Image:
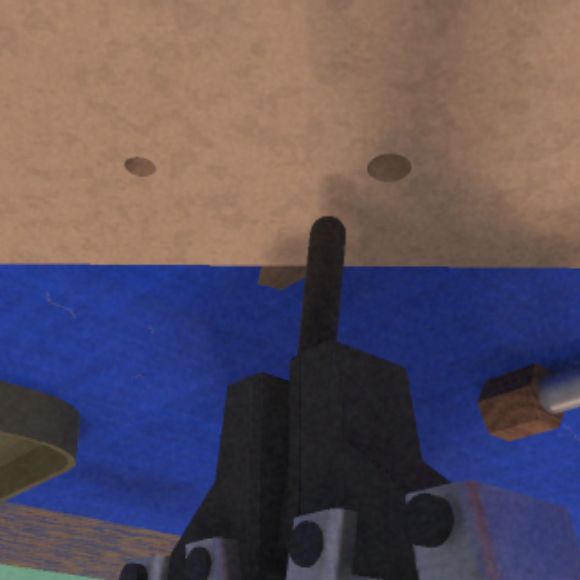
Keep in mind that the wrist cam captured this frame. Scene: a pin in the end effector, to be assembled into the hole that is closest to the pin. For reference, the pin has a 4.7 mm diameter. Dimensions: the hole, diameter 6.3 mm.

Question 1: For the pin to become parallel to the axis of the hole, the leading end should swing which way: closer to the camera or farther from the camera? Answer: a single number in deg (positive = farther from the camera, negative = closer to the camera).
-5.0
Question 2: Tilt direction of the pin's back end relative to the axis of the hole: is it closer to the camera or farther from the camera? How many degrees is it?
closer, 5.0°
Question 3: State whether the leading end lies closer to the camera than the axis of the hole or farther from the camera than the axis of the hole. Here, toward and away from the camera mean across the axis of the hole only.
closer
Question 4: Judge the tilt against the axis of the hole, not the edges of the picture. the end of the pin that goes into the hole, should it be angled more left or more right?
left
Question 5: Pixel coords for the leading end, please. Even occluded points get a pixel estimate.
(329, 220)
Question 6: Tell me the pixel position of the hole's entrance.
(389, 168)
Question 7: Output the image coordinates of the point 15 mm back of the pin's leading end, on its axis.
(320, 317)
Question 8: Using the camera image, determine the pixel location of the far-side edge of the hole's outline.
(388, 181)
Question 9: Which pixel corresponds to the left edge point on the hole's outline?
(367, 168)
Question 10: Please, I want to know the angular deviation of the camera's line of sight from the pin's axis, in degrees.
51.8°
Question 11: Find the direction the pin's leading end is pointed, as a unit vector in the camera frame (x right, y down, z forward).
[0.09, -0.92, 0.39]
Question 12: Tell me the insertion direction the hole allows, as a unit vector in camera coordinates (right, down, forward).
[0.02, -0.95, 0.32]
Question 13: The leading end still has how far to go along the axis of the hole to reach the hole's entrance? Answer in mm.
12.3 mm
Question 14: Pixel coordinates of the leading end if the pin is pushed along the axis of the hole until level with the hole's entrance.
(330, 141)
